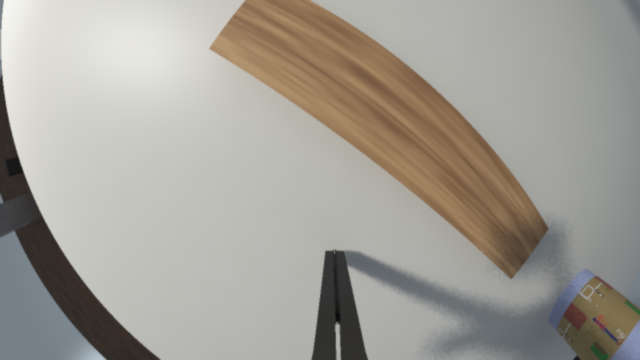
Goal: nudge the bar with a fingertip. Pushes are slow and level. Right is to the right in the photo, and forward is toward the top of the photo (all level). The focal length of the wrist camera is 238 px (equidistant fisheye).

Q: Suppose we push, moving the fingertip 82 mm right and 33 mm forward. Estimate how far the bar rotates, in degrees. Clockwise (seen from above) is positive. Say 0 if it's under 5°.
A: -20
